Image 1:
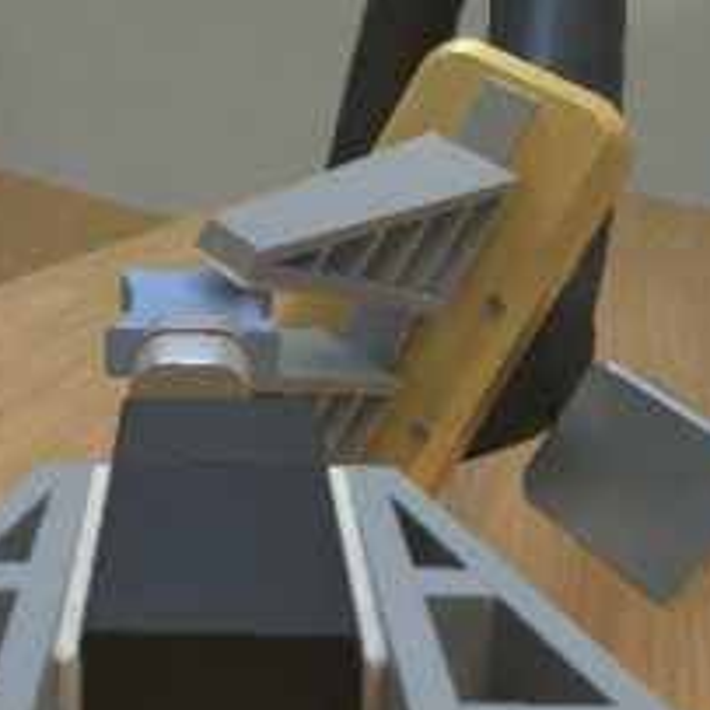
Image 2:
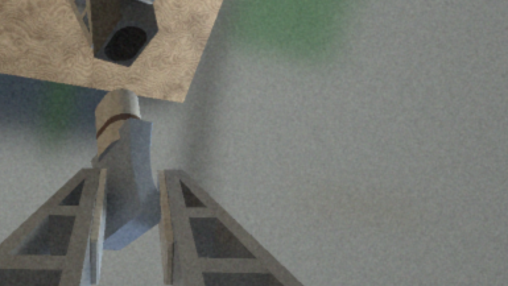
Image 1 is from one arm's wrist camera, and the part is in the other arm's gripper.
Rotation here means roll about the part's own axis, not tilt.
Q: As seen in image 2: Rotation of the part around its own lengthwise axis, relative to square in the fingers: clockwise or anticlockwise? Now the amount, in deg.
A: 28° clockwise
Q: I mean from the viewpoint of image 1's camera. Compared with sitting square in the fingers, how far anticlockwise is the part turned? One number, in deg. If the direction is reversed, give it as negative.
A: 28
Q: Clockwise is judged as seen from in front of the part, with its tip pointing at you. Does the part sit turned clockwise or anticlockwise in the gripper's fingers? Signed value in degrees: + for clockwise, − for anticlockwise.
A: -28
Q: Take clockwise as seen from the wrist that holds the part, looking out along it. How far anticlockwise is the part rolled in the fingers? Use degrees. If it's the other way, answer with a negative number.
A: -28
